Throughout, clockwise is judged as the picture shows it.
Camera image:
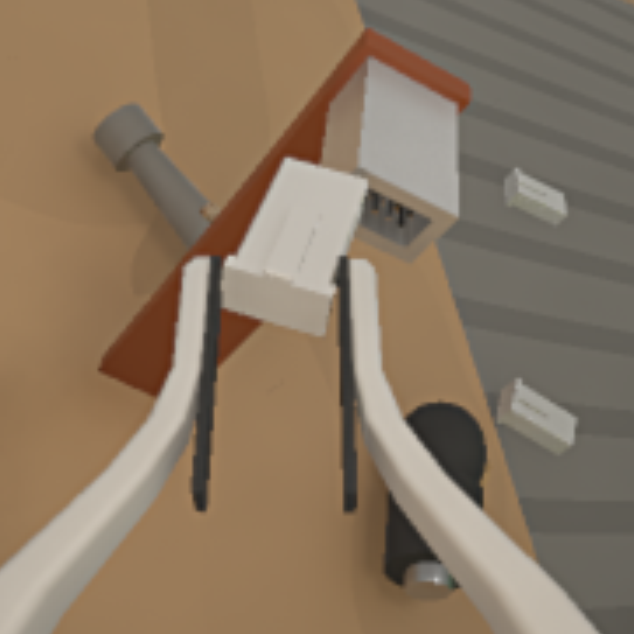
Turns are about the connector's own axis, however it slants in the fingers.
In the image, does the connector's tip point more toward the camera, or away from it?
Away
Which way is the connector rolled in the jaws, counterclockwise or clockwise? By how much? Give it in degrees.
8.2 degrees clockwise
